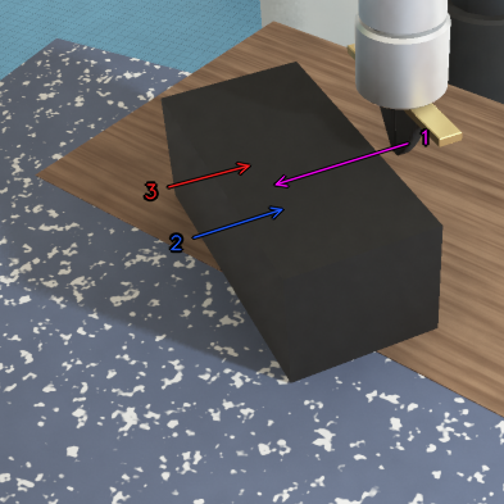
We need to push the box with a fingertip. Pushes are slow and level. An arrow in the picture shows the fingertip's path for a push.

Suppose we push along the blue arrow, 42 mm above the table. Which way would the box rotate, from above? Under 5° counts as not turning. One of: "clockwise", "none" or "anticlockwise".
none
